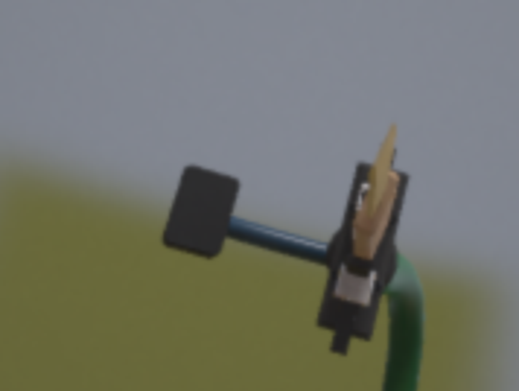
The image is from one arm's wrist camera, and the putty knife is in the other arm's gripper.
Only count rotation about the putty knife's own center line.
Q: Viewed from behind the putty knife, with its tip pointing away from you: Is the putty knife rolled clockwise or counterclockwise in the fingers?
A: Counterclockwise
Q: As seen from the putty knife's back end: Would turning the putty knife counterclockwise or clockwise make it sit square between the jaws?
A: Clockwise
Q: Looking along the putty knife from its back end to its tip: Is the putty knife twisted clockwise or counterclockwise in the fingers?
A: Counterclockwise
